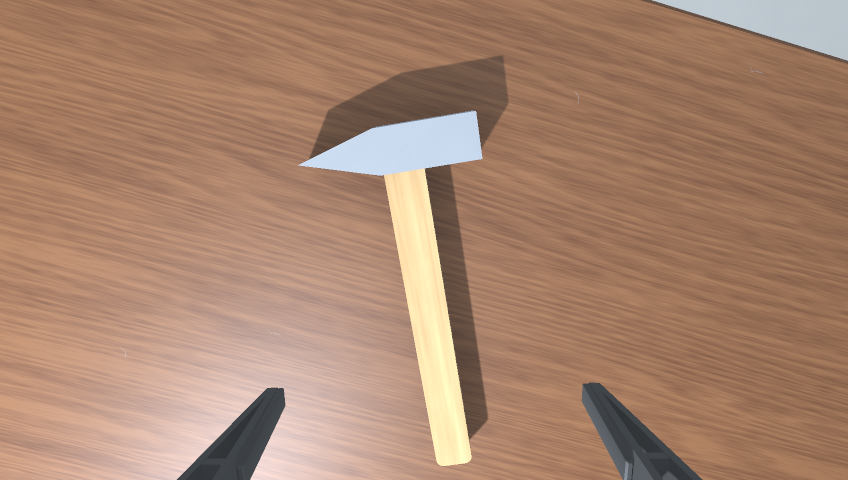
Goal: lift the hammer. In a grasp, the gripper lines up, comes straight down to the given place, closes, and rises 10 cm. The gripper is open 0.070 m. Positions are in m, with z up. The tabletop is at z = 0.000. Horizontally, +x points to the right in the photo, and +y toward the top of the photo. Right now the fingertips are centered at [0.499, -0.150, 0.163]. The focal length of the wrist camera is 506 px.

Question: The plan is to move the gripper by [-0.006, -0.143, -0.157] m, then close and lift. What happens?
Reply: The fingers miss it, and close on air.

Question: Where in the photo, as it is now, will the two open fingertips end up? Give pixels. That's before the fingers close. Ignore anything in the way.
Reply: [362, 463] and [477, 461]

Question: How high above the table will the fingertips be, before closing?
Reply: 0.006 m

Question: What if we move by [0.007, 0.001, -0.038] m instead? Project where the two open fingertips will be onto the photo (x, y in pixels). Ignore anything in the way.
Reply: [342, 324] and [569, 321]

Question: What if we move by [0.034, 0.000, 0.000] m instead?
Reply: [429, 397] and [727, 392]

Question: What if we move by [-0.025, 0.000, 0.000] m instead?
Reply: [181, 396] and [477, 391]

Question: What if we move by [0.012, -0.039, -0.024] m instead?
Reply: [353, 467] and [586, 464]
